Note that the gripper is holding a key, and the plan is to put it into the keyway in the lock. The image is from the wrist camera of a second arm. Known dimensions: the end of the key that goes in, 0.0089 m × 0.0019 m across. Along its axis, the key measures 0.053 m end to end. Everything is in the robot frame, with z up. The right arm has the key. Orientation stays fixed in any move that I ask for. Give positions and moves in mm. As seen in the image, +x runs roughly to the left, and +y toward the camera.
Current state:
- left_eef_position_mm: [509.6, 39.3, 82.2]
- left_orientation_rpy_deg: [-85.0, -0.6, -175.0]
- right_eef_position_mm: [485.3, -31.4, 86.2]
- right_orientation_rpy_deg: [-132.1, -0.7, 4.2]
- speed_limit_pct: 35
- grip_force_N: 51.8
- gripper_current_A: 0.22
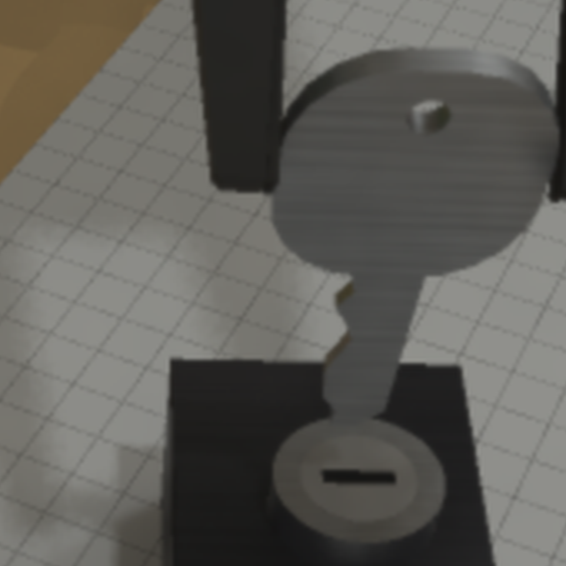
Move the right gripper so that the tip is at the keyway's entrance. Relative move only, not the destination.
[-3.6, -0.8, -10.6]
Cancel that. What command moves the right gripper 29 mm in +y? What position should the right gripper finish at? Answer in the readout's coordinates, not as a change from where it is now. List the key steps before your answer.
Now at [485.3, -31.4, 86.2]
Move by [0.0, 29.0, 0.0]
x: 485.3 + 0.0 = 485.3
y: -31.4 + 29.0 = -2.4
z: 86.2 + 0.0 = 86.2
Final answer: [485.3, -2.4, 86.2]
